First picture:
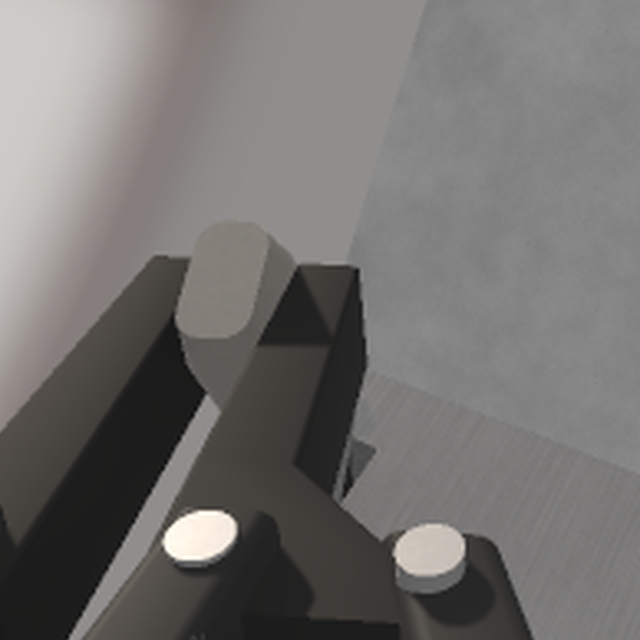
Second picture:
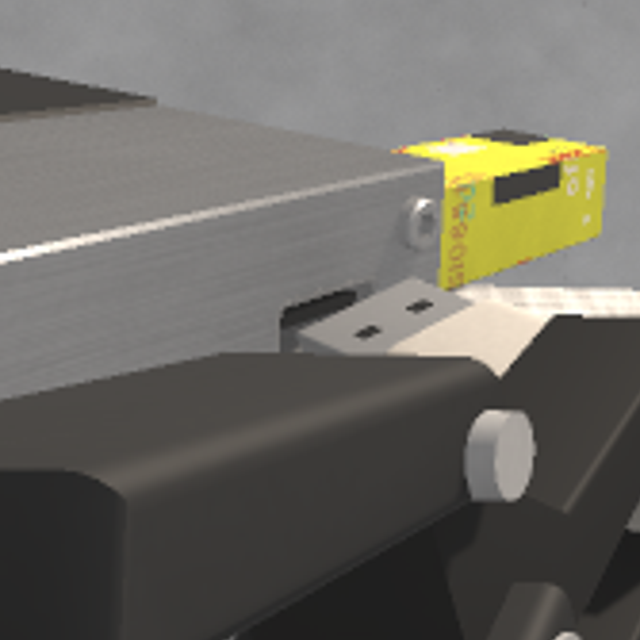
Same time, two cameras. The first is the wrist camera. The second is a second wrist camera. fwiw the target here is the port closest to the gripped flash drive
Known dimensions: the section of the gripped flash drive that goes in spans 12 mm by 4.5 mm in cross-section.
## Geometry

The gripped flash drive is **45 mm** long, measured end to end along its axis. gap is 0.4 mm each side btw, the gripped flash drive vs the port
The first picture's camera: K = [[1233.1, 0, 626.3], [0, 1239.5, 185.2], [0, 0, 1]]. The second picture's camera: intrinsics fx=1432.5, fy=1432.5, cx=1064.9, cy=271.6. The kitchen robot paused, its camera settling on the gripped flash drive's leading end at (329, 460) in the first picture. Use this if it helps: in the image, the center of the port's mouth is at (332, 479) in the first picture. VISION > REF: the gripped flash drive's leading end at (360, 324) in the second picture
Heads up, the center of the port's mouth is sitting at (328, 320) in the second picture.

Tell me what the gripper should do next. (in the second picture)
Swing the gripped flash drive's rear end 7° up in the image and 19° farther from the camera, pivoting on its tip. Twist it 18° clockwise, as seen from its rear end. Then push it straight in.
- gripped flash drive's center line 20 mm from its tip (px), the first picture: (290, 393)
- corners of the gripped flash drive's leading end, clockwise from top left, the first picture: (320, 411), (357, 413), (338, 512), (300, 510)
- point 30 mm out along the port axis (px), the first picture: (326, 298)
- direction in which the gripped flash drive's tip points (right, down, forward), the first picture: [0.00, 0.54, 0.84]
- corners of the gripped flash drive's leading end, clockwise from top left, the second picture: (293, 332), (411, 275), (422, 316), (307, 375)
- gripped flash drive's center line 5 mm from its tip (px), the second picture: (395, 338)
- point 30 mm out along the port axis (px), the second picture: (629, 385)
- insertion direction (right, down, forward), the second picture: [-0.97, -0.19, 0.14]
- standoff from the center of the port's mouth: 3.3 mm
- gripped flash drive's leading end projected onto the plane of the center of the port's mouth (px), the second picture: (328, 317)
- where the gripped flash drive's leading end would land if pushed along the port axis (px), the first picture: (330, 478)
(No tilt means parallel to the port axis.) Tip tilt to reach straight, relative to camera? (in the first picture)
17° toward the camera.
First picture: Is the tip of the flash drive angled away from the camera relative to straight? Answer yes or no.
yes
